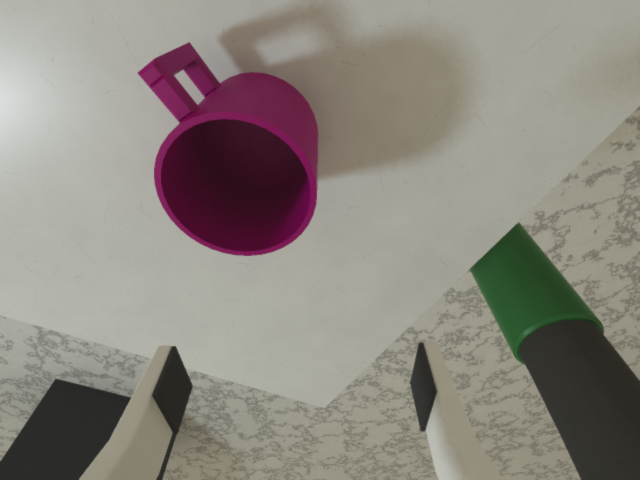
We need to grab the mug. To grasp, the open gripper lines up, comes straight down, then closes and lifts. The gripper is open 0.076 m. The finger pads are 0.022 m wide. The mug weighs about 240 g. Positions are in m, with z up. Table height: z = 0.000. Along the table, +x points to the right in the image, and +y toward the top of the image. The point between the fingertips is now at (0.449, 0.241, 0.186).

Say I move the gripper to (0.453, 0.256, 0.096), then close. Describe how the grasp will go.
The fingers miss it, and close on air.
